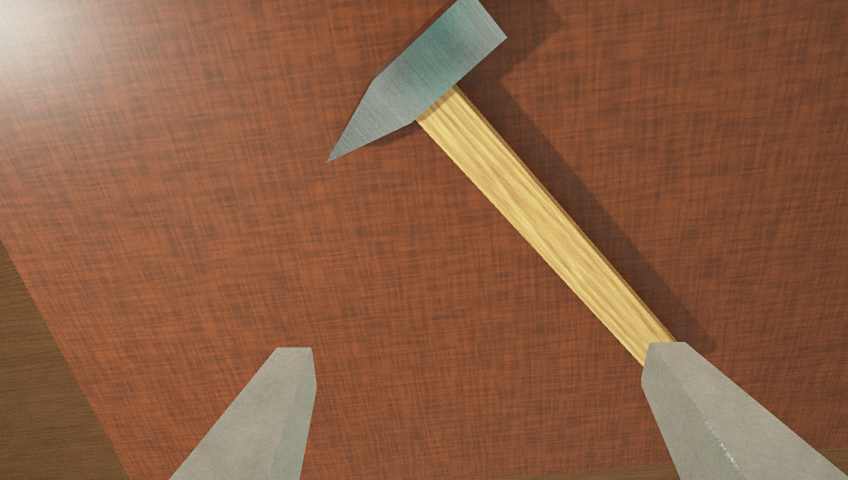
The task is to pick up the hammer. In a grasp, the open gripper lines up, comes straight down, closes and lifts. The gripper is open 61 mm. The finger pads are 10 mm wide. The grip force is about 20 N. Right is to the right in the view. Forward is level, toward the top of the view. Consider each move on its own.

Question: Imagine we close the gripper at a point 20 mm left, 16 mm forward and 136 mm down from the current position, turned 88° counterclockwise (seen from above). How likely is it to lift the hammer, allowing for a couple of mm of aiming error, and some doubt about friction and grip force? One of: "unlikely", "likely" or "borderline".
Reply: likely

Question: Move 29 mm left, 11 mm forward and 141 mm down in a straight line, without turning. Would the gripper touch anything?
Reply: Yes

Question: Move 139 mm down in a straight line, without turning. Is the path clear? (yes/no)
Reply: no

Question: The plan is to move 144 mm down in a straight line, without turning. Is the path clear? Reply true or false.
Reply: false
